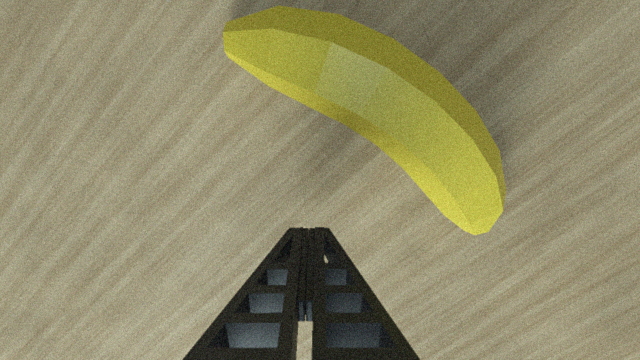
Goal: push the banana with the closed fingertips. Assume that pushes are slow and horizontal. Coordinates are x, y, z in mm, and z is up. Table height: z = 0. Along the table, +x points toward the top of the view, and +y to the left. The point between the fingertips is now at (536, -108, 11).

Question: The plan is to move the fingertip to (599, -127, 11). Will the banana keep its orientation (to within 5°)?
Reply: No

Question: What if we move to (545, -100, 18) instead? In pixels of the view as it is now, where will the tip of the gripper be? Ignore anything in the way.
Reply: (286, 226)
